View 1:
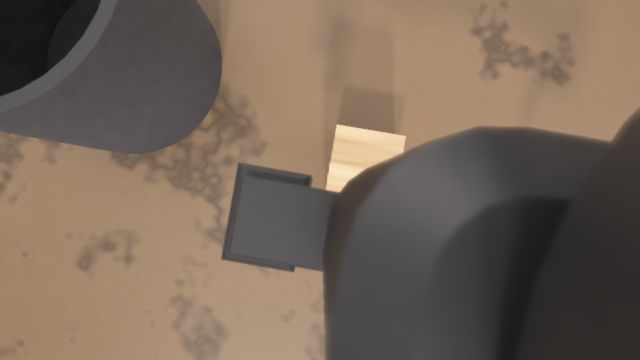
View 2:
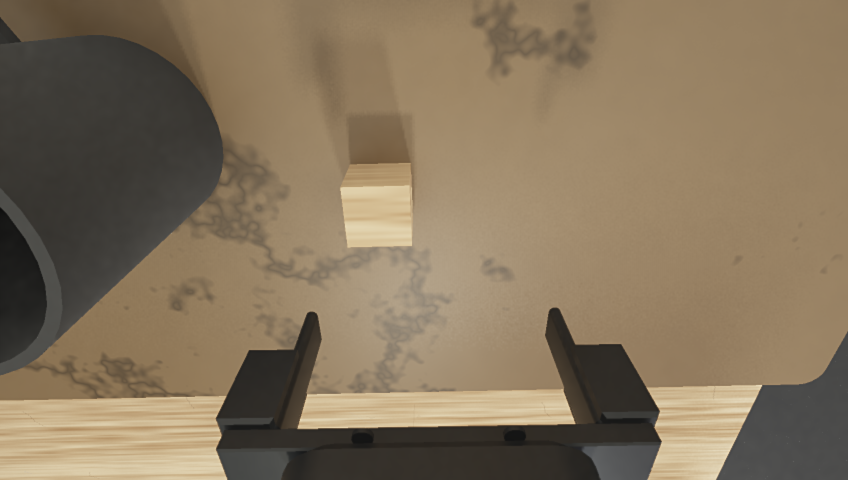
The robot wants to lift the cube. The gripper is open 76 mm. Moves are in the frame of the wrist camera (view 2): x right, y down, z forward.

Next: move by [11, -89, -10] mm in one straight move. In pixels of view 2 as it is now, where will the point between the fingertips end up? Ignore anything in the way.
[467, 48]

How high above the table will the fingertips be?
36 mm

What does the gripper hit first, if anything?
Nothing

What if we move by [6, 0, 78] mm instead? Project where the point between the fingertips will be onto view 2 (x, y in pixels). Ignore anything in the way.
[442, 294]

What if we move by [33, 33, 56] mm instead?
[502, 372]
